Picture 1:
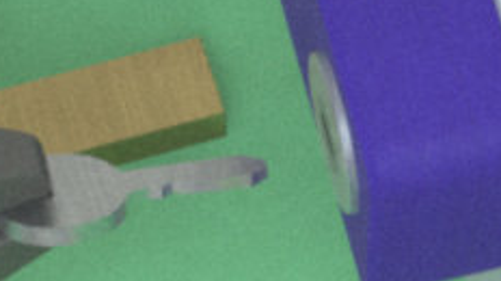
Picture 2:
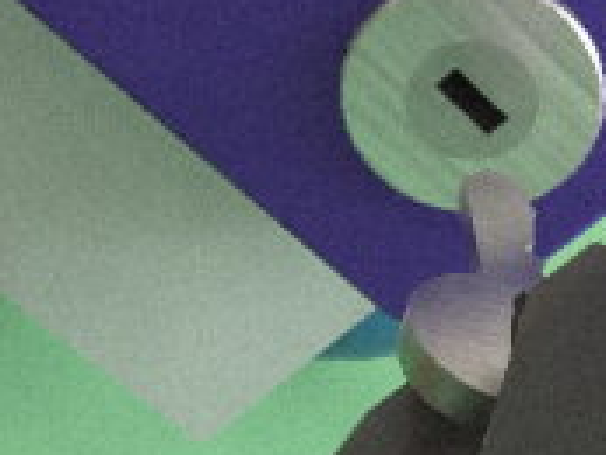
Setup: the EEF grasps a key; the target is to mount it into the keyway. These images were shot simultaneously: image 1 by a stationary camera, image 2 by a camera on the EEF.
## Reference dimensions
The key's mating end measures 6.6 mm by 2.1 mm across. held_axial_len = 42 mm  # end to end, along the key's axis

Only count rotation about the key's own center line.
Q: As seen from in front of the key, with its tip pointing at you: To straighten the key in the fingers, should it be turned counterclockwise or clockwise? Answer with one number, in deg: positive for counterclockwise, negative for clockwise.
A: 30

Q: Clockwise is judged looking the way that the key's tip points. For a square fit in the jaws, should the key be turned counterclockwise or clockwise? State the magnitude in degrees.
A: Clockwise, 30°

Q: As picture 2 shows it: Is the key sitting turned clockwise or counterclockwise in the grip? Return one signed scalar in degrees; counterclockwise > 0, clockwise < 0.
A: 30

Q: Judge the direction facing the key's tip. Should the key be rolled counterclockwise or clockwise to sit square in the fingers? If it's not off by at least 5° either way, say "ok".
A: Counterclockwise
